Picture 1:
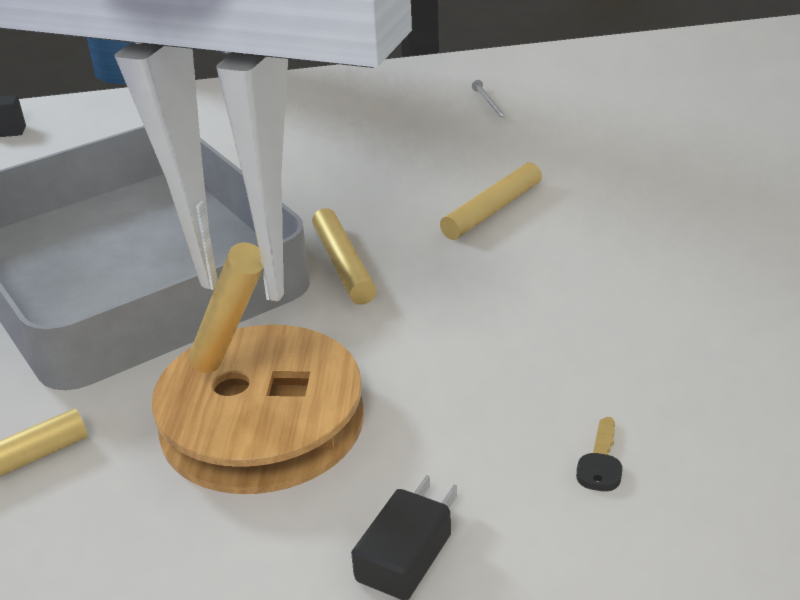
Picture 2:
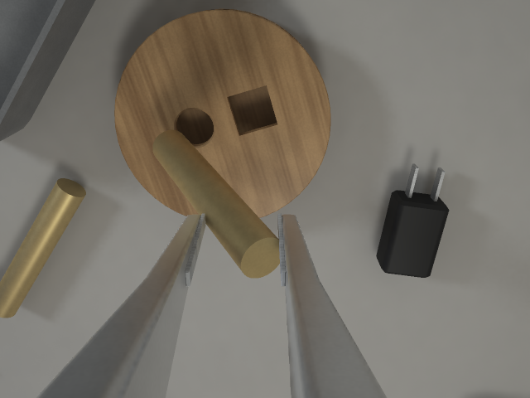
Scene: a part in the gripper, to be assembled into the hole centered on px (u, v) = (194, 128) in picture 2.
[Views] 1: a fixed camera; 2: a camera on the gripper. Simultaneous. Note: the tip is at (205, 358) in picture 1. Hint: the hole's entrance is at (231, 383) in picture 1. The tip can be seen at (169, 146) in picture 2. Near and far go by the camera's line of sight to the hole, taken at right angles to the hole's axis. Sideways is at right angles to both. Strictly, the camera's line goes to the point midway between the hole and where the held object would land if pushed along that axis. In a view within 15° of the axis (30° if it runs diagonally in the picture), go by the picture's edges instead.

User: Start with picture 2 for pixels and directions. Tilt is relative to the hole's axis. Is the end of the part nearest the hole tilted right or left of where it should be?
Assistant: left

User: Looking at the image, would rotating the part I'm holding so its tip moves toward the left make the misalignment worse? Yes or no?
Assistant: Yes

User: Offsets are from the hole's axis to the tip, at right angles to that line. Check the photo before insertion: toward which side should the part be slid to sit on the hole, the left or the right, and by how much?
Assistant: The right, 5 mm

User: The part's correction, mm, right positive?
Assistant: 5 mm

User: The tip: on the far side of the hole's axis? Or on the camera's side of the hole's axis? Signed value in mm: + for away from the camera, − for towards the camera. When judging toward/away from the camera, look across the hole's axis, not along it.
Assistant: 8

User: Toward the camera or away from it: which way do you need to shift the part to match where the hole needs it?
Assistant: Toward
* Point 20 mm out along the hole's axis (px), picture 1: (224, 348)
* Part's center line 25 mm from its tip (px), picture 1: (216, 330)
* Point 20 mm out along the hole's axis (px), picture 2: (188, 139)
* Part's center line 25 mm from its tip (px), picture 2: (192, 173)
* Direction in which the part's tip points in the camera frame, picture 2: [-0.47, -0.48, 0.74]
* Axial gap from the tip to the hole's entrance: 16 mm
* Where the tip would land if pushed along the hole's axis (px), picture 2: (175, 137)
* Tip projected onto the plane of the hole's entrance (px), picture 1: (210, 385)

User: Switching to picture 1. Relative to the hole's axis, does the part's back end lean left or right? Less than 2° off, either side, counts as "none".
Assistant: Right

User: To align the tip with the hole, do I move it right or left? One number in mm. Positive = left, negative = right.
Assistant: -9

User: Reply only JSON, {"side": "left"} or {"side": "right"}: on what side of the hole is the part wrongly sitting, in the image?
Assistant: {"side": "left"}
